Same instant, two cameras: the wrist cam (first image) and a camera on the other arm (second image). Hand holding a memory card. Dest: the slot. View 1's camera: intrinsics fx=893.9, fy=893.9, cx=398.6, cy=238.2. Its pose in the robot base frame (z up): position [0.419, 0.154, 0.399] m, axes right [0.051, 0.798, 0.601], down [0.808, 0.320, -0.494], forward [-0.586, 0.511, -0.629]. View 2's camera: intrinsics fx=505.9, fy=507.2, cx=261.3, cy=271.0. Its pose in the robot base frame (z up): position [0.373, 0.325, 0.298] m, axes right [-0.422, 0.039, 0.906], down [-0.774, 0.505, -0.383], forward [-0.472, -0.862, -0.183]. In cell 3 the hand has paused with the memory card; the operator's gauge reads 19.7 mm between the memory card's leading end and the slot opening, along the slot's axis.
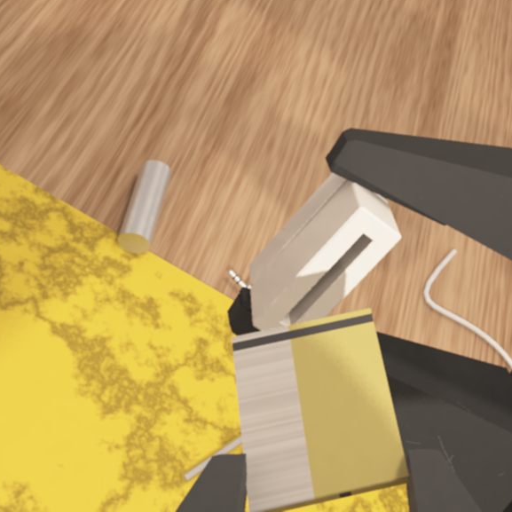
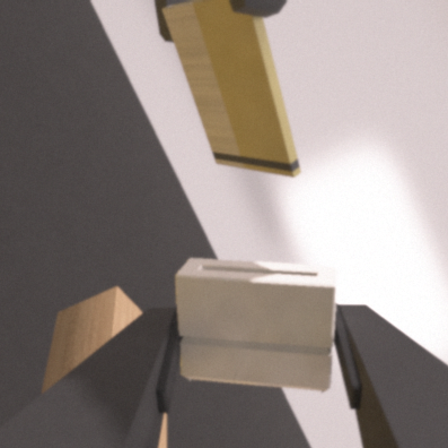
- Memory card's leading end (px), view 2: (255, 168)
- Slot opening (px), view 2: (258, 270)
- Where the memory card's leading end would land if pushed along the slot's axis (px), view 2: (255, 258)
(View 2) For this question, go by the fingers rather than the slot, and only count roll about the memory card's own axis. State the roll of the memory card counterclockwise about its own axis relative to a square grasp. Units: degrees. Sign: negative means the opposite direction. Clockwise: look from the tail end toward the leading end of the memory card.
+8
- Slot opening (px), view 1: (326, 282)
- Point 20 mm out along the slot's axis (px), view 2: (258, 173)
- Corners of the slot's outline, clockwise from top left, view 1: (363, 233), (373, 241), (290, 328), (280, 321)
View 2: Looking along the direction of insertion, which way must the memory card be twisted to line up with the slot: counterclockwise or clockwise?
counterclockwise
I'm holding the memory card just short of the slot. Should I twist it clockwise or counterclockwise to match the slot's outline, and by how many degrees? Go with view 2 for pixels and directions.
Counterclockwise, 39 degrees.
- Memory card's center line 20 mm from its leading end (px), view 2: (226, 70)
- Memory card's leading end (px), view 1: (302, 325)
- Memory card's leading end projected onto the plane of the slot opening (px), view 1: (293, 268)
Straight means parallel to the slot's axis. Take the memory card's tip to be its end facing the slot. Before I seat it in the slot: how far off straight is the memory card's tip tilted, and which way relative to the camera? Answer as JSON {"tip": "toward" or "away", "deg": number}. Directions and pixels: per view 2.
{"tip": "away", "deg": 13}
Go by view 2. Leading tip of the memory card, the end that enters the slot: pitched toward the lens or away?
Away
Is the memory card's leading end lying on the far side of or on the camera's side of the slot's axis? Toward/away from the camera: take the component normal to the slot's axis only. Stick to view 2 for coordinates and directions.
Far side
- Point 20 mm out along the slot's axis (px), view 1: (338, 339)
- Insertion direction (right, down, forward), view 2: [0.00, 0.93, 0.37]
